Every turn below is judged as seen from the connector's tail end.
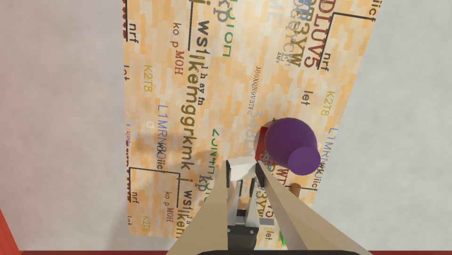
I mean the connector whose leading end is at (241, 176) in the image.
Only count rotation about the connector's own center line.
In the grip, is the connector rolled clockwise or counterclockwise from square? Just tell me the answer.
counterclockwise
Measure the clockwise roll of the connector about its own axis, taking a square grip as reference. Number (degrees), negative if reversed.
-12
